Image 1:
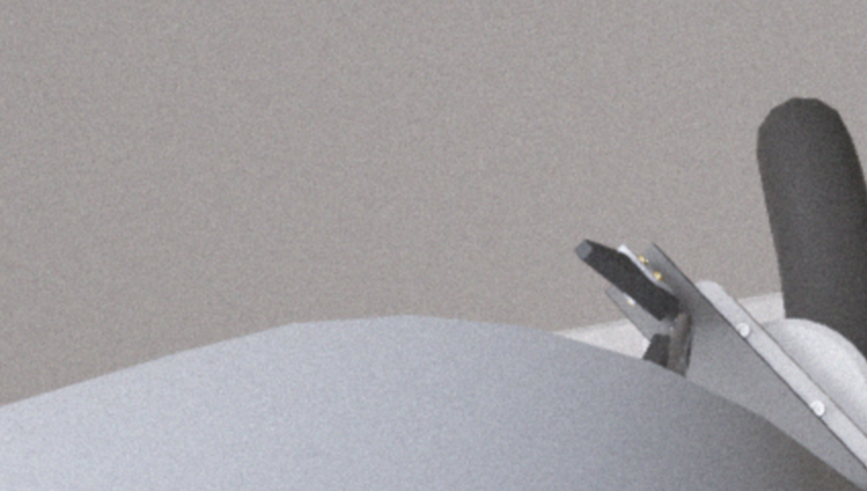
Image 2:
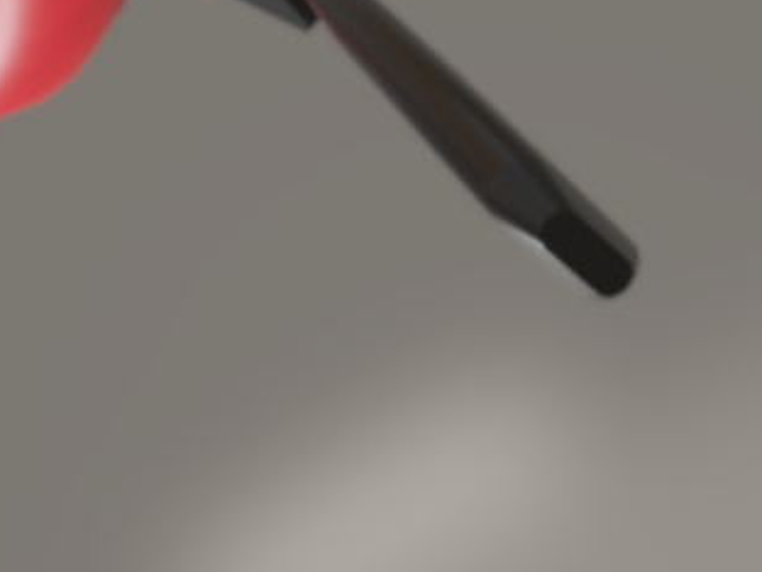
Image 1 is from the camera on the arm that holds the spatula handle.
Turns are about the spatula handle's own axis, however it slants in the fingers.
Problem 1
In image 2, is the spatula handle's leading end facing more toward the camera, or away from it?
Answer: Toward

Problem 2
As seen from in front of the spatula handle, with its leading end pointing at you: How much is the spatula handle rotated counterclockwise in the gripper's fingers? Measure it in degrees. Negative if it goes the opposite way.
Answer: 7
